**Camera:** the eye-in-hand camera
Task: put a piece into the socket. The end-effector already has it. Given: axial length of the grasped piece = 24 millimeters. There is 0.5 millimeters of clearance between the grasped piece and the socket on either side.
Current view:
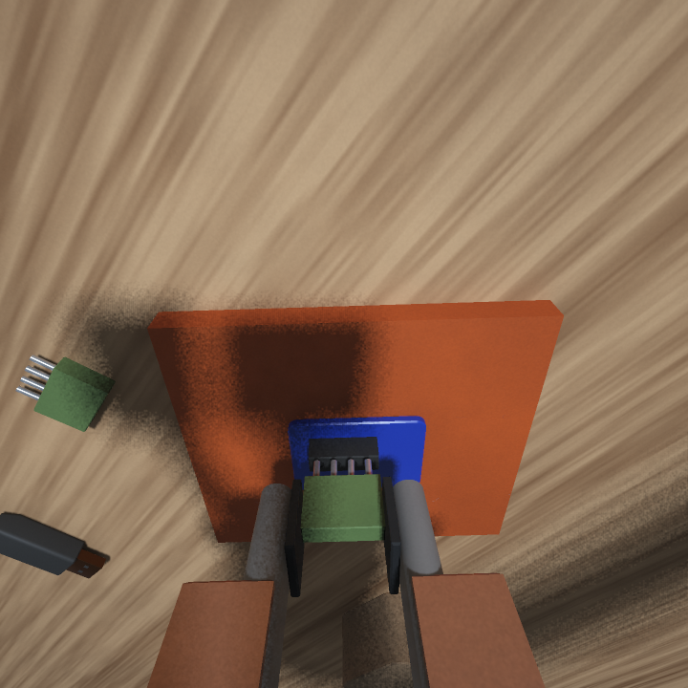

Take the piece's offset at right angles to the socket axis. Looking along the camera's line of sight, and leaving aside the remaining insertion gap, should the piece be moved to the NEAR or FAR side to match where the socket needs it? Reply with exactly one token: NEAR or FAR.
FAR
